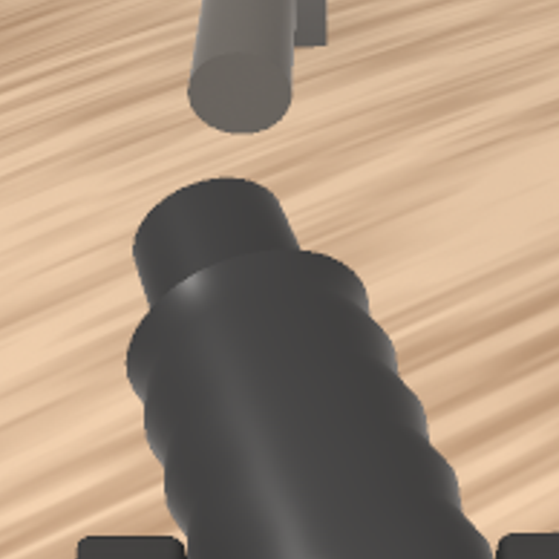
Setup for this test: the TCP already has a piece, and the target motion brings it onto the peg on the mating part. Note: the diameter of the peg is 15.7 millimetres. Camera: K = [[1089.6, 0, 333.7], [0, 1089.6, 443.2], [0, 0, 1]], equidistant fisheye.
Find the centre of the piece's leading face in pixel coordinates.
(208, 236)
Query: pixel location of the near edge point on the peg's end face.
(244, 52)
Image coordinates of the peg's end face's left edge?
(187, 89)
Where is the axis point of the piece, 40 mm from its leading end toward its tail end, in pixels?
(307, 487)
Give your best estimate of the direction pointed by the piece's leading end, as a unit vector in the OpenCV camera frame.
[-0.33, -0.79, 0.52]
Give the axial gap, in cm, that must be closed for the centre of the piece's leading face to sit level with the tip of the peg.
3.1 cm
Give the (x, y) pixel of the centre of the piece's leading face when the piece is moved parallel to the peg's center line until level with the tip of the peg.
(224, 91)
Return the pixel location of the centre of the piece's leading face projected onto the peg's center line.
(226, 239)
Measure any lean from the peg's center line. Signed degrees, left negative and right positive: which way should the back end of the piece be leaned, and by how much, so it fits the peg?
-19°
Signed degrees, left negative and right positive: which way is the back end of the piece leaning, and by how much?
+19°
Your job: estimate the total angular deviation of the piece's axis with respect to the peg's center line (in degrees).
19°
